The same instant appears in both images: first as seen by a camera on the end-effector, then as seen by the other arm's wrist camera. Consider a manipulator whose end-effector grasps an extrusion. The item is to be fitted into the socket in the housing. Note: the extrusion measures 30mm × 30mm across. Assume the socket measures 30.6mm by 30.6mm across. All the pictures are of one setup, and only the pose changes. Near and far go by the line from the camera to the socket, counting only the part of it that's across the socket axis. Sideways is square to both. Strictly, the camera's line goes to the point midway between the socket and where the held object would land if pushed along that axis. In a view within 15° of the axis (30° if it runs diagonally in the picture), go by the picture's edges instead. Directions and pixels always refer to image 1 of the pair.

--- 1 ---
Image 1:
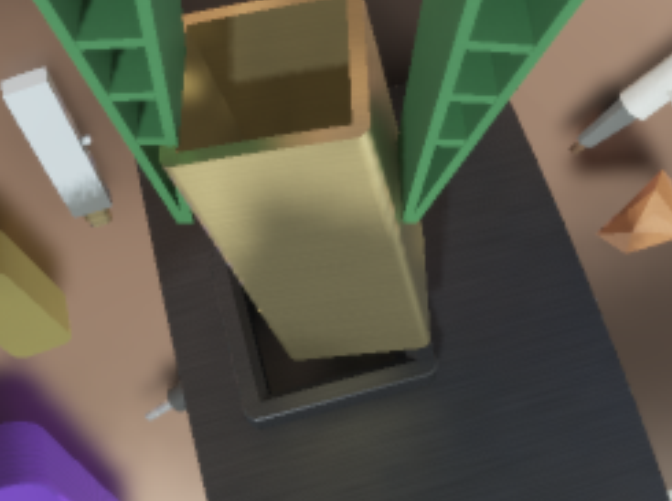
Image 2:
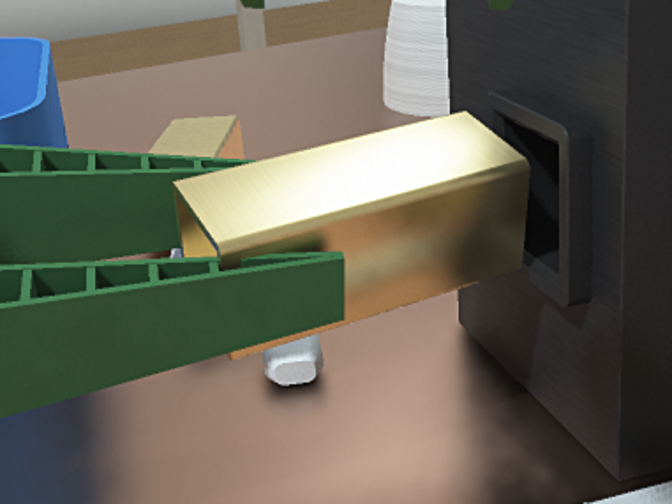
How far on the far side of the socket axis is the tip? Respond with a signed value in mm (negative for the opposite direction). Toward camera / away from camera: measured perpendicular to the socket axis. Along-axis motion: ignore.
1
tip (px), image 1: (356, 289)
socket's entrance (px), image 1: (319, 309)
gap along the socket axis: 5 mm

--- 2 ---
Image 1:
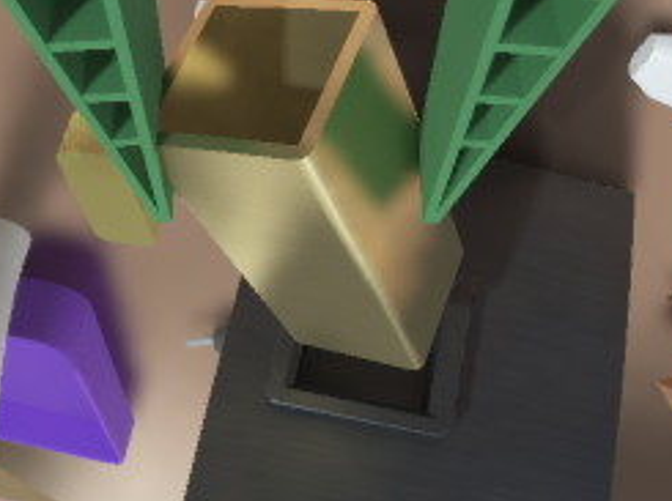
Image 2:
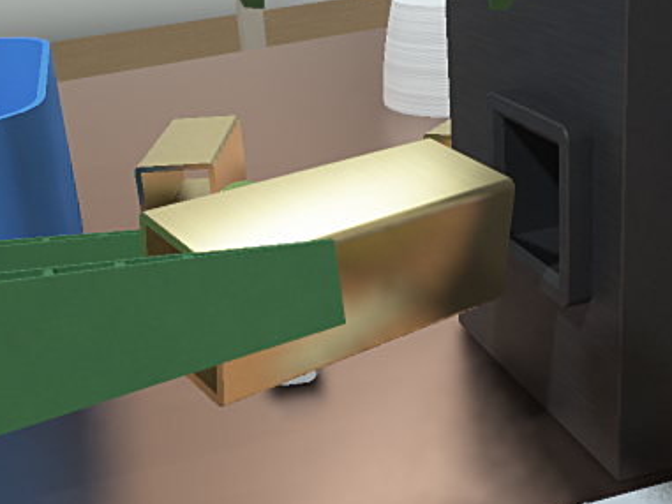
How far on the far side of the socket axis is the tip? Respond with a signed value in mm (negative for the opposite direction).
2
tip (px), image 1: (377, 292)
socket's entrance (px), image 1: (374, 332)
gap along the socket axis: 16 mm

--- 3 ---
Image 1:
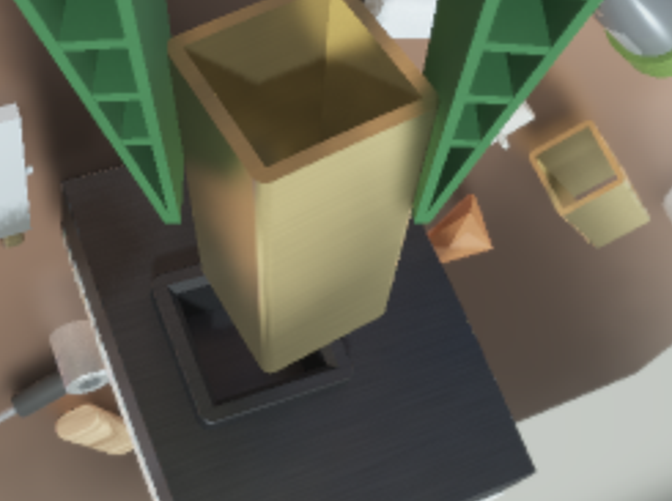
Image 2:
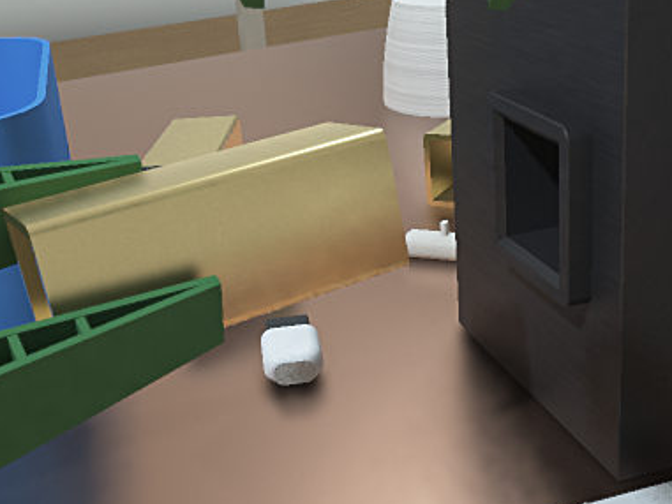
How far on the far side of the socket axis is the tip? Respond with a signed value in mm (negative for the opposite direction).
-6
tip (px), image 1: (292, 287)
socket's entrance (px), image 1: (252, 326)
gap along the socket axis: 39 mm

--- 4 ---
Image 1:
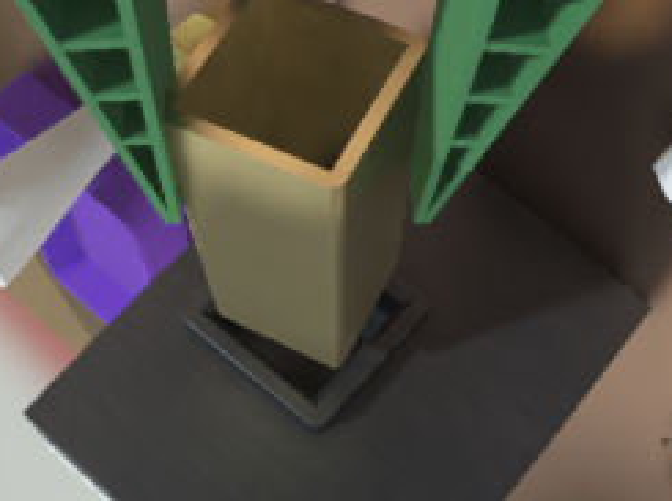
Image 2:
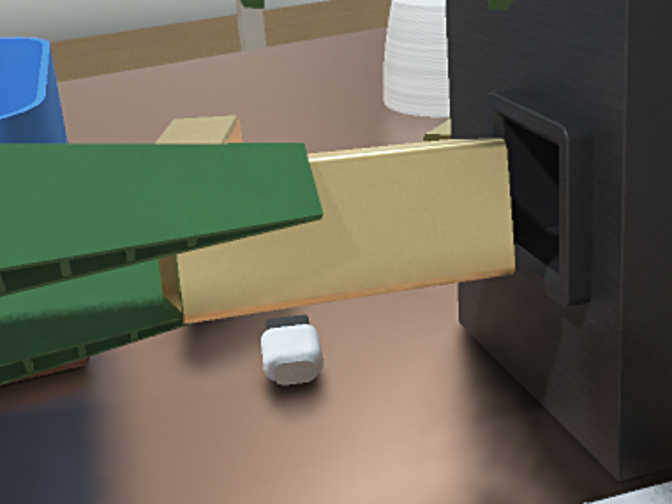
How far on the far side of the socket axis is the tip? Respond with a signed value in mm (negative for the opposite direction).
0
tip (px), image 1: (308, 282)
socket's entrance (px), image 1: (307, 304)
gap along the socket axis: 11 mm

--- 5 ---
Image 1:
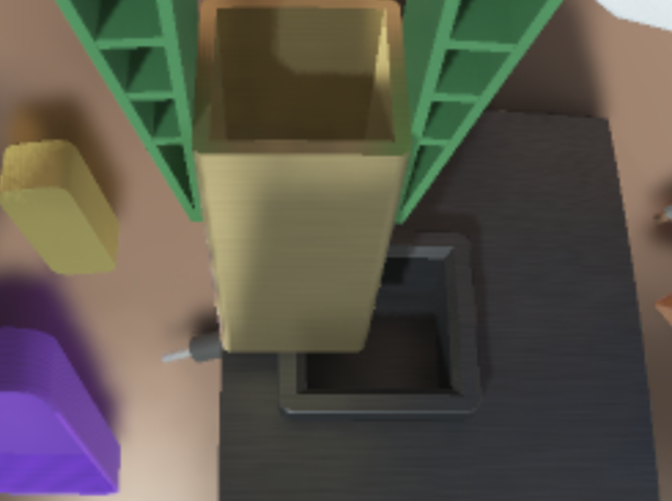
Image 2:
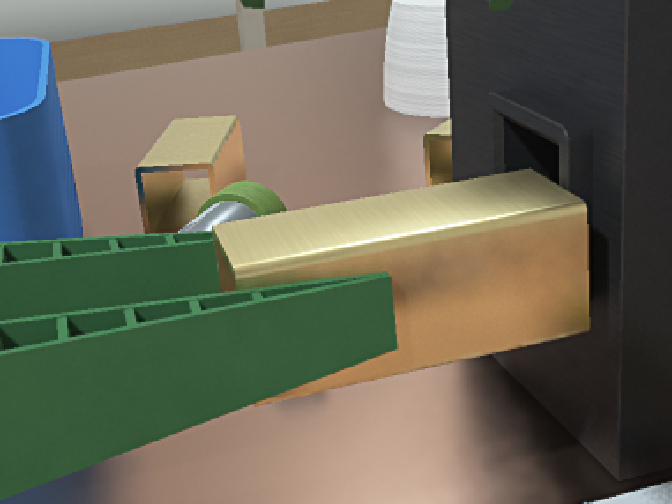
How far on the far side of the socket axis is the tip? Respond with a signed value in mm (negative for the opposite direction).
5
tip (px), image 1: (293, 287)
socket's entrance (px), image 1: (378, 317)
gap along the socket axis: 1 mm

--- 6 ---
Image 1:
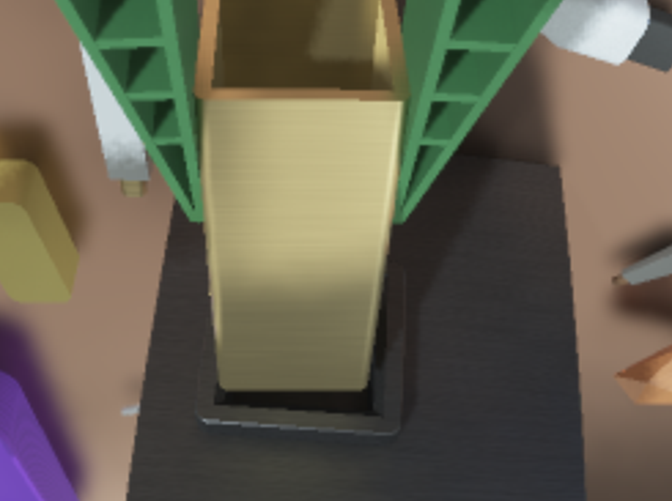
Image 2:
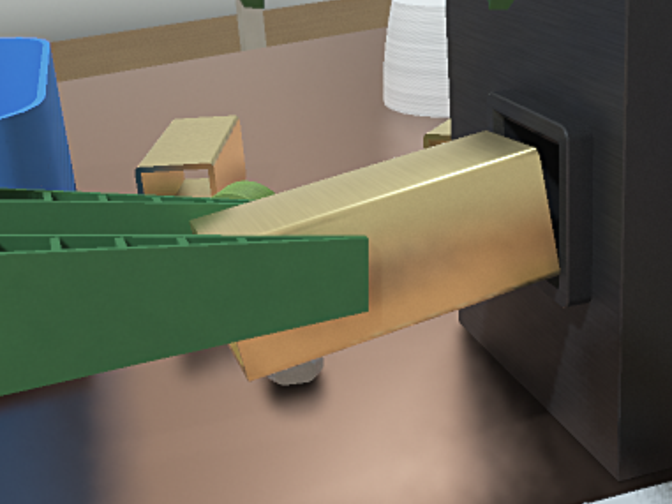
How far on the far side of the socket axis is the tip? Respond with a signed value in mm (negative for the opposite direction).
0
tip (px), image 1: (292, 330)
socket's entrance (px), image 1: (304, 336)
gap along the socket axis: 2 mm
